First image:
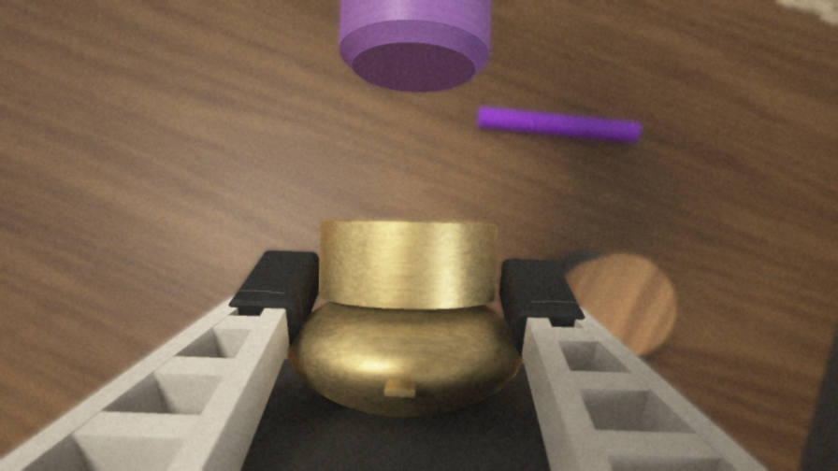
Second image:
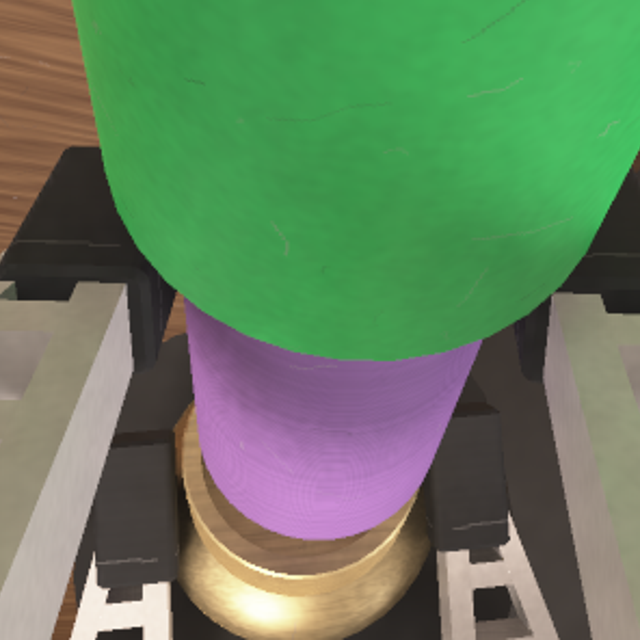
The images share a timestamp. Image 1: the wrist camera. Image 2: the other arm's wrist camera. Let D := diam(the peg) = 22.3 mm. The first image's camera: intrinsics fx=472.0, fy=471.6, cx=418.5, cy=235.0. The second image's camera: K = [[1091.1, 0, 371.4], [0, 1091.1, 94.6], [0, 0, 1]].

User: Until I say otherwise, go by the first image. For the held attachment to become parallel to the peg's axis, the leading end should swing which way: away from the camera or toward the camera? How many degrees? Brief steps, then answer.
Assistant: If it were straight, the held attachment would be seen about 85° from end-on
It's seen about 88° from end-on
Its back end leans 88 - 85 = 3° away from the camera, so its leading end points toward the camera
Answer: 3° away
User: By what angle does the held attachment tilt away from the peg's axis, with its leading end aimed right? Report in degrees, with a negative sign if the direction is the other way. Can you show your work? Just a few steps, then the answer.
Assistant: Leading end at x=409, y=222
30 mm back along its center line: x=404, y=413
If it were straight, that would be at x=402, y=417
The difference has a component of 2.3 px right
At about 6.43 px/mm, that's 2.3 / 6.43 = 0.4 mm
Its back end leans asin(0.4 / 30) = 1° that way, so its leading end points left
Answer: -1
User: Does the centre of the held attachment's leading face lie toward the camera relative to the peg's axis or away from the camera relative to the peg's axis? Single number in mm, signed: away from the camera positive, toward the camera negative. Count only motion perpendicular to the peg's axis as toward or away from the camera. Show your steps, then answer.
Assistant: The first image: leading end at x=409, y=222, peg at x=413, y=70
The second image: leading end at x=303, y=448, peg at x=318, y=421
Let g be the gap along the axis, d the offset away from the first image's camera, and s the offset to the right in the first image
s ≈ 0.1 mm
In the first image it looks 22.7 mm out along the axis: 0.92 g + 0.38 d = 22.7
In the second image it looks 3.1 mm out along the axis: 0.34 g - 0.91 d - 0.24 s = 3.1
Solving: g = 22.6 mm, d = 5.0 mm
Answer: +5.0
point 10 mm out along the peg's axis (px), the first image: x=411, y=136
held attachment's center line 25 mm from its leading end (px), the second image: x=297, y=501
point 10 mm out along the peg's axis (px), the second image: x=313, y=456
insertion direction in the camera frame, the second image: [0.09, -0.59, -0.80]
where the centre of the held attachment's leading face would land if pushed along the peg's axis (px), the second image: x=313, y=370
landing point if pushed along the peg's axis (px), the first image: x=414, y=83
